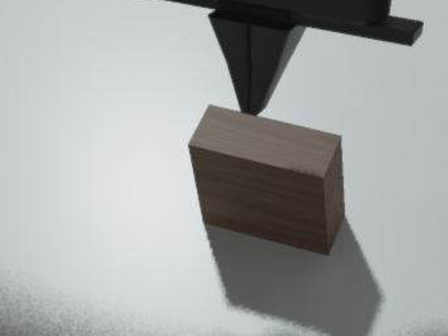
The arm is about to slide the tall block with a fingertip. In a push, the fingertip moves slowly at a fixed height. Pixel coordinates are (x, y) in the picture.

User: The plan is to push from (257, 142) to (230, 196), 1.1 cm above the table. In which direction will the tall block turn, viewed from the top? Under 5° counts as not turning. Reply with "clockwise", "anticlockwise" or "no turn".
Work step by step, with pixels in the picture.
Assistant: In the picture, it goes mostly down.
The center of mass is at (269, 180). Projected to the push's height, it's at (272, 205).
The push's line passes left of the center of mass.
Pushing down, left of the center of mass, turns it counterclockwise.
Answer: anticlockwise
